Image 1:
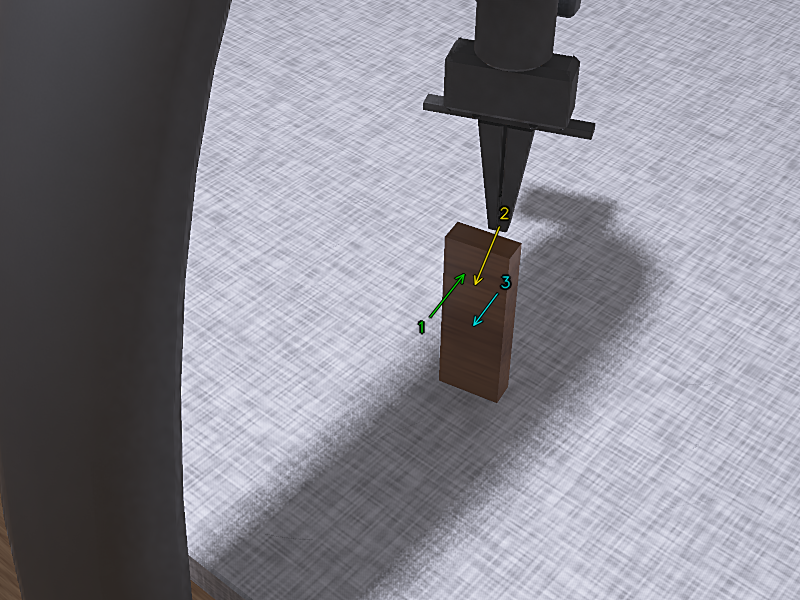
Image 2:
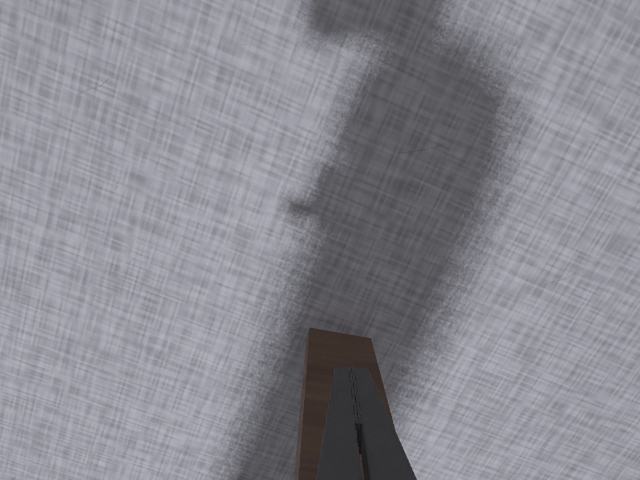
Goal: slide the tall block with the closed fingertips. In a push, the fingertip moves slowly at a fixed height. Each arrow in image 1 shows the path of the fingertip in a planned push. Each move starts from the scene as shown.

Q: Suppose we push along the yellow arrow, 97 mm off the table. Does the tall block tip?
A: Yes.

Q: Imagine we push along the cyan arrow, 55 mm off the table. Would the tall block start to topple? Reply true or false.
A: true
